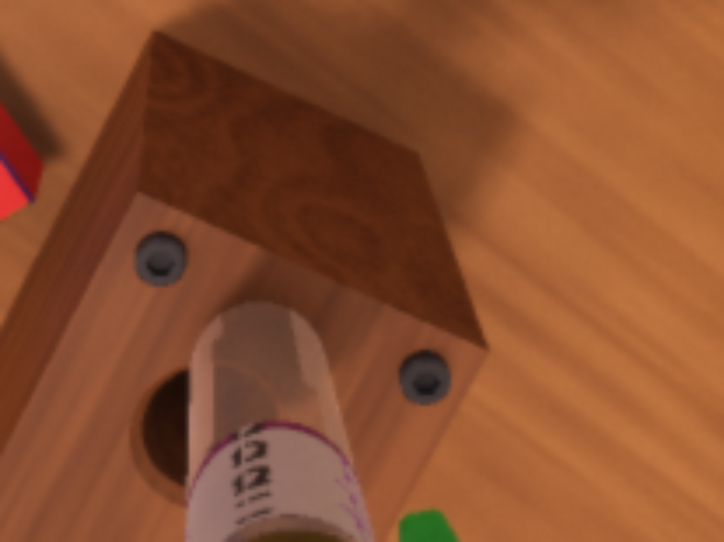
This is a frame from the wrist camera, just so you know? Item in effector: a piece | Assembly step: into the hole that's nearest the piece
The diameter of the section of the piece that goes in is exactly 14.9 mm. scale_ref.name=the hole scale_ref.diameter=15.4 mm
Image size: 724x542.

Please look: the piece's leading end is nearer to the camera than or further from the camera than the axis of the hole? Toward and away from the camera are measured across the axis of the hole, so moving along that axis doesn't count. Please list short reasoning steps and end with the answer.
Tip at (258, 370), hole at (210, 436)
Gap along the axis ≈ 1.9 mm
Pushed straight in, it lands at (257, 359)
Its miss has a component of 74.2 px nearer to the camera
Scale that way ≈ 8.35 px/mm
Offset = 74.2 / 8.35 = 8.9 mm
Answer: Nearer

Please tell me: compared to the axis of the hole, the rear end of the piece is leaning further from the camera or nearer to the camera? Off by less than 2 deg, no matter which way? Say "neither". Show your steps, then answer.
If it were straight, the piece would be seen about 35° from end-on
It's seen about 19° from end-on
Its rear end leans 35 - 19 = 16° nearer to the camera, so its tip points further from the camera
Answer: Nearer
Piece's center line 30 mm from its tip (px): (273, 500)
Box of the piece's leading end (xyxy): [197, 305, 319, 436]
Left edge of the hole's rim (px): (141, 440)
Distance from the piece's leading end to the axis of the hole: 10.5 mm
